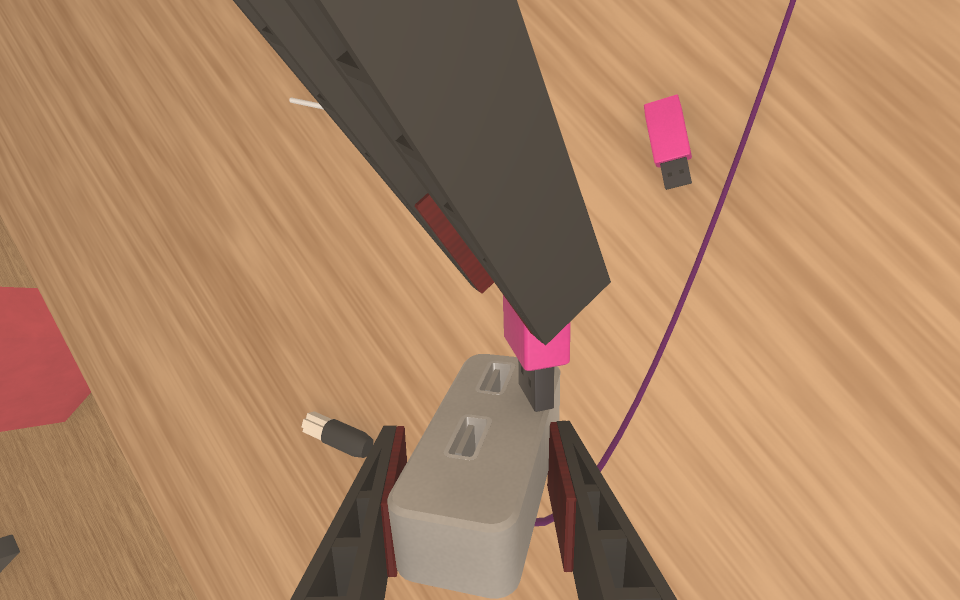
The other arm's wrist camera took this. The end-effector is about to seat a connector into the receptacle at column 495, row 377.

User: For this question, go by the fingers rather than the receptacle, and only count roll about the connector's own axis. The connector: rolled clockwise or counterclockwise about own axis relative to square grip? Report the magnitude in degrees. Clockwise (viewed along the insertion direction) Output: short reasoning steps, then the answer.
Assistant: Across its tip, its midline runs from [526, 397] to [545, 394]
Square in the fingers, that would run from [527, 399] to [543, 392]
So it's rolled about 17° clockwise
Answer: Clockwise, 17 degrees
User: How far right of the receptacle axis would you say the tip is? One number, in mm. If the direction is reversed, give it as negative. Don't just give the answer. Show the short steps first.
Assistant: Tip at [535, 396], receptacle at [495, 377]
Gap along the axis ≈ 1.1 mm
Pushed straight in, it lands at [535, 400]
Its miss has a component of 39.2 px right
Scale that way ≈ 4.23 px/mm
Offset = 39.2 / 4.23 = 9.3 mm
Answer: 9.3
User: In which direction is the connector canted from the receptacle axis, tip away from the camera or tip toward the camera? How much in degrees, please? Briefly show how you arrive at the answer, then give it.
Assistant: If it were straight, the connector would be seen about 56° from end-on
It's seen about 56° from end-on
Its back end leans 56 - 56 = 0°
Answer: 0 degrees
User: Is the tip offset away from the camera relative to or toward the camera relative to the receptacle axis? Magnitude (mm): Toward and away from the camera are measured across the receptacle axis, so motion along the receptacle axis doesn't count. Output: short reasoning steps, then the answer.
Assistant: Tip at [535, 396], receptacle at [495, 377]
Gap along the axis ≈ 1.1 mm
Pushed straight in, it lands at [535, 400]
Its miss has a component of 23.7 px toward the camera
Scale that way ≈ 2.37 px/mm
Offset = 23.7 / 2.37 = 10.0 mm
Answer: Toward, 10.0 mm
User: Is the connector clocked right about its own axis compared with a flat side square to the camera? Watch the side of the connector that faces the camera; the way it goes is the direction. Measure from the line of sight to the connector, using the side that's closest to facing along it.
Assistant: Yes
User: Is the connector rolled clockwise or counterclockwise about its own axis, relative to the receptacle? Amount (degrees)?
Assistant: Counterclockwise, 30 degrees
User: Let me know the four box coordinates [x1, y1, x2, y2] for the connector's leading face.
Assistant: [518, 380, 554, 412]
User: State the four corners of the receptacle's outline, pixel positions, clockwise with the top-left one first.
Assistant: [492, 362], [512, 364], [500, 392], [478, 390]
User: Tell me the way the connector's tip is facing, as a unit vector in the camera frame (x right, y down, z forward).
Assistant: [0.04, 0.90, 0.43]
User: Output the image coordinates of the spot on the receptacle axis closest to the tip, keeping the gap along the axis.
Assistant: [495, 373]
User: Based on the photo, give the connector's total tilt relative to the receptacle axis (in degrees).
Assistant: 0 degrees
